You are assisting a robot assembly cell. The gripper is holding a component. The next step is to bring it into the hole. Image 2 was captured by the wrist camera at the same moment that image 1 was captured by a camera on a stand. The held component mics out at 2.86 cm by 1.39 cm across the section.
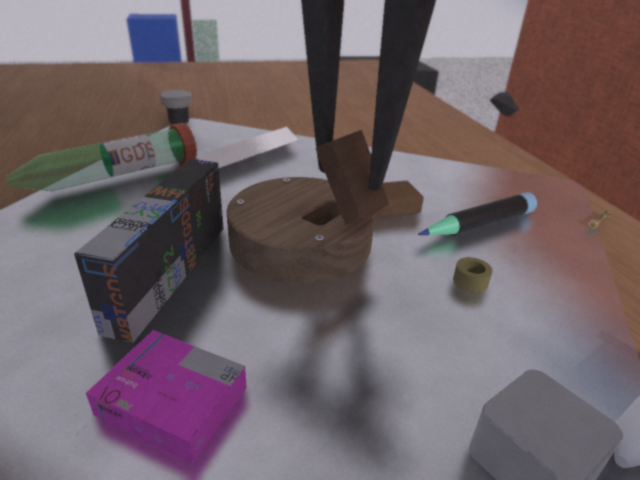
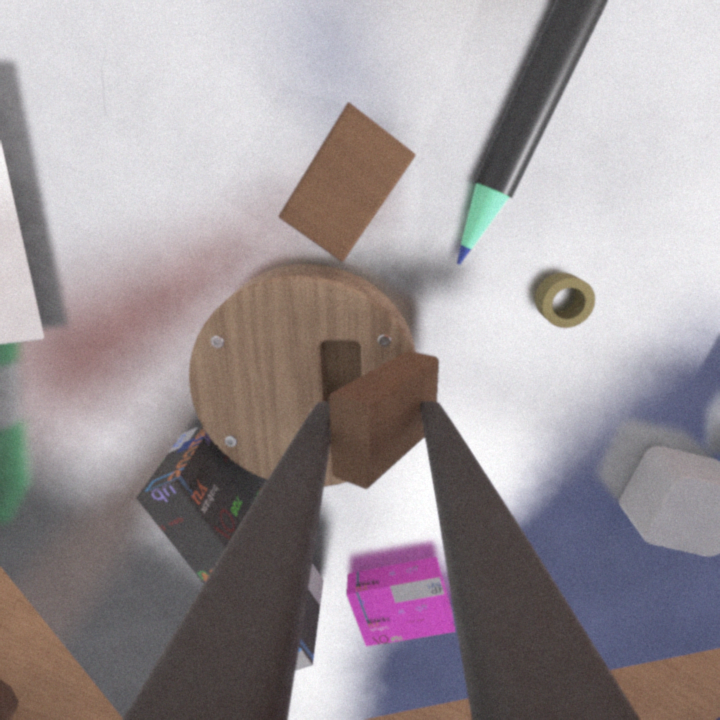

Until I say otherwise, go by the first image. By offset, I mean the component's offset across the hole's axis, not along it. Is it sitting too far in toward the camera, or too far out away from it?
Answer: Too far in toward the camera
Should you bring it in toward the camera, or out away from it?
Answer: Out away from it
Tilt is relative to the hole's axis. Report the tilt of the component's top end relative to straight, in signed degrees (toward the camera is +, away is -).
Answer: -20.6°
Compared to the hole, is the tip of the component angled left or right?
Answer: Right.
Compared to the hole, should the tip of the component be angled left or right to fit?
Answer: Left.
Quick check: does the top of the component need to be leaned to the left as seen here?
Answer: No.
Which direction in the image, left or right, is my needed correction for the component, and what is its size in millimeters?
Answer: Left, 24.6 mm
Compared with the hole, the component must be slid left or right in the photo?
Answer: Left
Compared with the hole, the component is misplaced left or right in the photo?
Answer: Right
